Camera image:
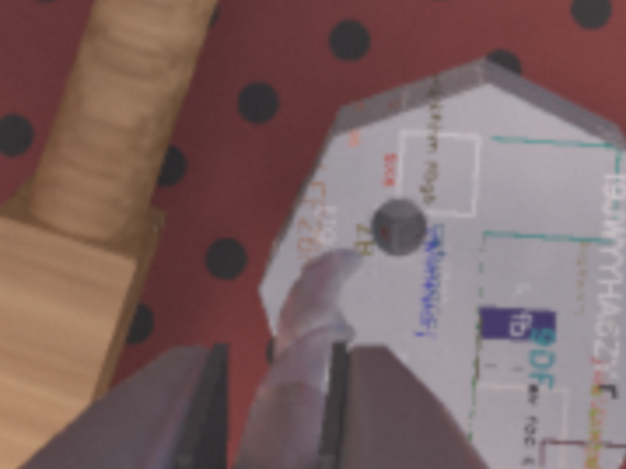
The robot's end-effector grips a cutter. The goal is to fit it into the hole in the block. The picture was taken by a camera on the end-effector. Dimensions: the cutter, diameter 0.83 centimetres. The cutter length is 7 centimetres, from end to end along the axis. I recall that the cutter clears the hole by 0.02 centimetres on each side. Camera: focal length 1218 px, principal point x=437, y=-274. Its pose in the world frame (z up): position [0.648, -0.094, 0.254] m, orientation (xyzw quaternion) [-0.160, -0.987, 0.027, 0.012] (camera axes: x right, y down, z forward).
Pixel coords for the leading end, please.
x=330, y=267

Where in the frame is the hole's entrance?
x=398, y=229

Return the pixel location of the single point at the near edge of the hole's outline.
x=401, y=200

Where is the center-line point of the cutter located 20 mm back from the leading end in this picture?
x=314, y=337

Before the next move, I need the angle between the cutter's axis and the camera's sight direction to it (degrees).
20°

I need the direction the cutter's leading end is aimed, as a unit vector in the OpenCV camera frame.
[-0.01, 0.08, 1.00]

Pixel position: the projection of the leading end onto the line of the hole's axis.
x=392, y=365

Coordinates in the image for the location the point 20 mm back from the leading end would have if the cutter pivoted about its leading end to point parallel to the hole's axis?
x=315, y=343

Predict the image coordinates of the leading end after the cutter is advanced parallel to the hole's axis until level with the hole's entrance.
x=351, y=155

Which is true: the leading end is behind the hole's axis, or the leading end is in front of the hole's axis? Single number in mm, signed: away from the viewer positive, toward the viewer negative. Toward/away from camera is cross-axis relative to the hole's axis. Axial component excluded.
-10.4

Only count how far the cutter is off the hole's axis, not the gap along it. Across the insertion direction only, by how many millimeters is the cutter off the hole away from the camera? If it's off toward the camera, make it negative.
-10.4 mm

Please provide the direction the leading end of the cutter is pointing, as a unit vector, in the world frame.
[0.00, 0.03, -1.00]

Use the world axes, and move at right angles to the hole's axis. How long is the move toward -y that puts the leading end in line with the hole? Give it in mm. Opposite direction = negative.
-13.0
